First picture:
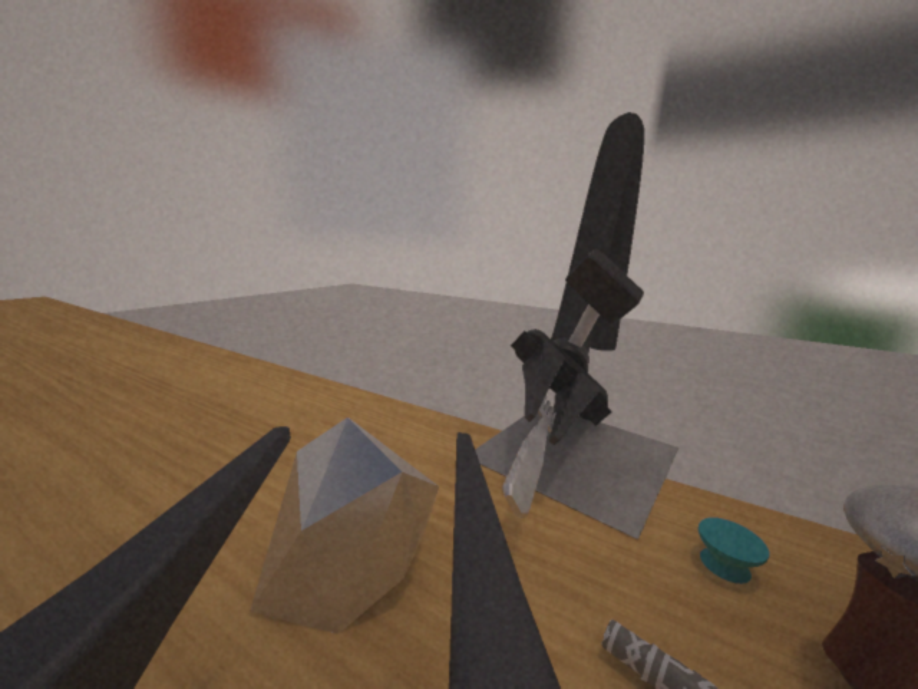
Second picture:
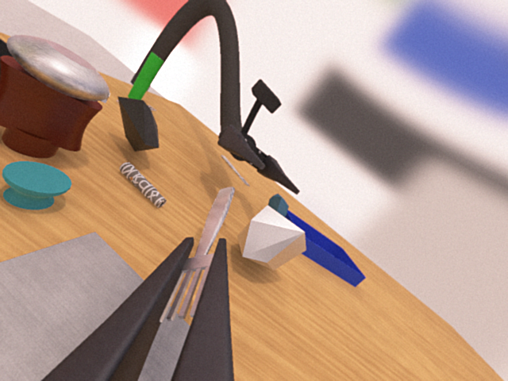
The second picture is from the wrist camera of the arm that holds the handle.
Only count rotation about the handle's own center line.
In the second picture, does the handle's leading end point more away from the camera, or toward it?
Away
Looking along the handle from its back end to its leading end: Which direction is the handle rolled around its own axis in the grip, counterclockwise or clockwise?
Counterclockwise
